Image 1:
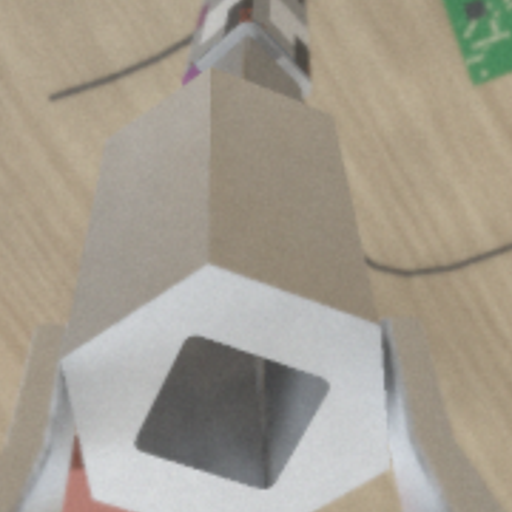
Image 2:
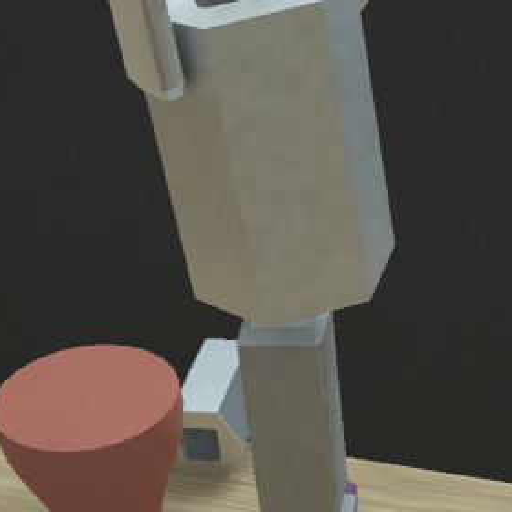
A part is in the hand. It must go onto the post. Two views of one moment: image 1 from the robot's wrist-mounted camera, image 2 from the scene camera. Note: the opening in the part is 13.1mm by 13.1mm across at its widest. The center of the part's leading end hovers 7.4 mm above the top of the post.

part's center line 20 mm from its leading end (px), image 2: [271, 145]
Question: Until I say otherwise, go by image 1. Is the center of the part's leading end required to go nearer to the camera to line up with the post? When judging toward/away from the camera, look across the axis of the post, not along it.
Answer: no
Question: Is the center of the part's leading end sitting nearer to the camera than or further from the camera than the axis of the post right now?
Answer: nearer
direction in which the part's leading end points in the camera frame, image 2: [0.13, 0.76, 0.63]
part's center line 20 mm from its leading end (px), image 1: [228, 273]
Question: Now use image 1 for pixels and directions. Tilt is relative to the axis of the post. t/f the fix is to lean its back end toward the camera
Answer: true
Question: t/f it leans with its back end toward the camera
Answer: false
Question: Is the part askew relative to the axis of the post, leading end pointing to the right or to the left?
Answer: left
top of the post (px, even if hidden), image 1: [237, 183]
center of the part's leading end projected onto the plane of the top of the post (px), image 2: [301, 317]
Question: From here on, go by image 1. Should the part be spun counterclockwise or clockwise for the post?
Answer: Clockwise
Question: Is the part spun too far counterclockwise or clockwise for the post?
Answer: Counterclockwise
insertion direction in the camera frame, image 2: [0.05, 0.77, 0.64]
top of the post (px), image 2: [283, 311]
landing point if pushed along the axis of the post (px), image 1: [230, 159]
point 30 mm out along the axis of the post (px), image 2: [261, 122]
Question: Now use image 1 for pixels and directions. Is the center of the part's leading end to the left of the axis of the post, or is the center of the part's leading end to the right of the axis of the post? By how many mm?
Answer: 1.2 mm left
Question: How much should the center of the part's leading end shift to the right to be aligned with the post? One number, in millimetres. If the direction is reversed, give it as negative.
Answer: 1.2
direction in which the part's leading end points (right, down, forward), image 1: [-0.03, -0.46, 0.89]
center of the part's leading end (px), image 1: [227, 184]
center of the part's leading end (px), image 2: [296, 272]
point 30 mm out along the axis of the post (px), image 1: [225, 304]
